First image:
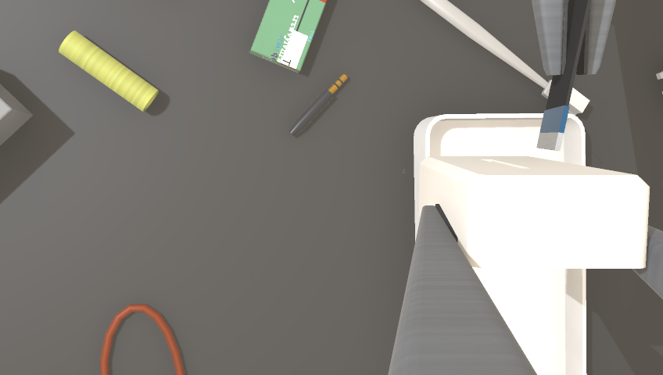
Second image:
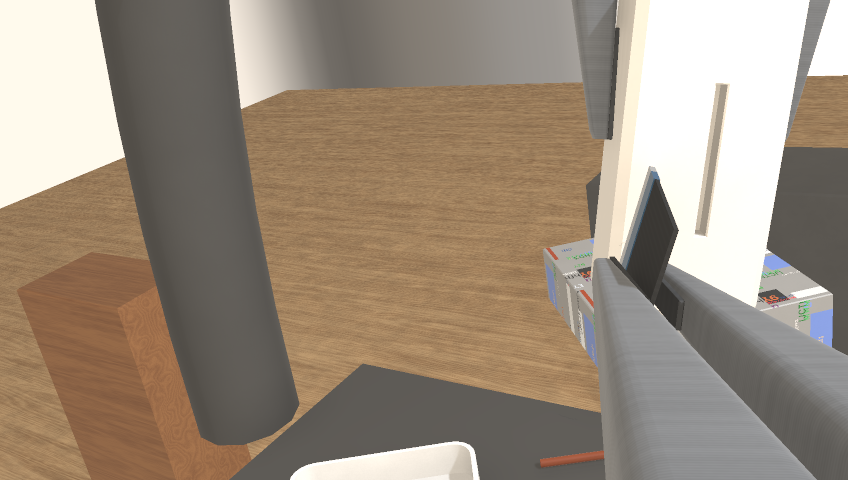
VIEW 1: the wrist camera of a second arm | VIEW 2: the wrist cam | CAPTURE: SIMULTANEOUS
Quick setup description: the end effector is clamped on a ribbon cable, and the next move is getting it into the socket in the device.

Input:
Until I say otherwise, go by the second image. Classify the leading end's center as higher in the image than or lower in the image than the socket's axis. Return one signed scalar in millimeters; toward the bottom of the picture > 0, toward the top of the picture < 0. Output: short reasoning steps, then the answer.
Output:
Leading end at (630,236), socket at (711,162)
Gap along the axis ≈ 2.6 mm
Pushed straight in, it lands at (627,232)
Its miss has a component of 70.0 px toward the bottom of the picture
Scale that way ≈ 4.97 px/mm
Offset = 70.0 / 4.97 = 14.1 mm
Answer: 14.1

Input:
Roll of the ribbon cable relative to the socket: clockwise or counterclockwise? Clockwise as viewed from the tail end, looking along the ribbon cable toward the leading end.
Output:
clockwise

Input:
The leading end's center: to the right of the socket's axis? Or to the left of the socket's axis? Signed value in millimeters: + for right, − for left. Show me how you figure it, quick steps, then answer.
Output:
Leading end at (630,236), socket at (711,162)
Gap along the axis ≈ 2.6 mm
Pushed straight in, it lands at (627,232)
Its miss has a component of 76.8 px left
Scale that way ≈ 5.14 px/mm
Offset = 76.8 / 5.14 = 14.9 mm
Answer: -14.9

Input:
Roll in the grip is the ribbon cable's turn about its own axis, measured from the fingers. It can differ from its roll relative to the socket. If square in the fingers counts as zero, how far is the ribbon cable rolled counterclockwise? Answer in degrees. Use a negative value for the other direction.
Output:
-10

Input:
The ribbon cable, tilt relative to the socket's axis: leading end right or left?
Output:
right

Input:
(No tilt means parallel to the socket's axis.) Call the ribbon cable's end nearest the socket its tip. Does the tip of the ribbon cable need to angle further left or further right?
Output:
Further left
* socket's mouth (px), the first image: (503,163)
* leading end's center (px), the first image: (547,149)
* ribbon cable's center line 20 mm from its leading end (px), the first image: (564,67)
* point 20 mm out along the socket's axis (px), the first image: (505,72)
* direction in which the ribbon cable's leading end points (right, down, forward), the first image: [-0.18, 0.98, 0.11]
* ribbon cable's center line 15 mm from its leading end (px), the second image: (635,262)
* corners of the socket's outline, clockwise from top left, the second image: (716,84), (728,85), (705,236), (694,236)
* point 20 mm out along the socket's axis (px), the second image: (749,191)
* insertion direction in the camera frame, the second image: [0.00, -0.33, 0.95]
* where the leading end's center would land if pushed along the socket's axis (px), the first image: (546,159)

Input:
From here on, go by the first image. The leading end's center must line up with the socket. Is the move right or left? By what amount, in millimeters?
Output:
9.7 mm left

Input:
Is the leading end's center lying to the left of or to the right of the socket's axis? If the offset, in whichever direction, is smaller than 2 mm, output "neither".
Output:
right
